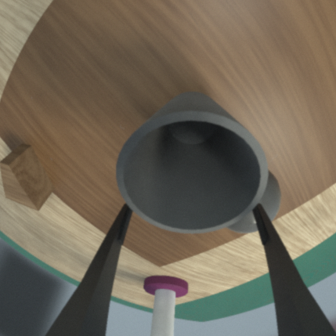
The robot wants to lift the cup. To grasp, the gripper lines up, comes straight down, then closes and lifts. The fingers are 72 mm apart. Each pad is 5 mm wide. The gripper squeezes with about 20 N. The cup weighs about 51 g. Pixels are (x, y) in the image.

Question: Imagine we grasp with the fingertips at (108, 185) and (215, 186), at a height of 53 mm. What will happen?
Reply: A finger hits the cup on the way in.
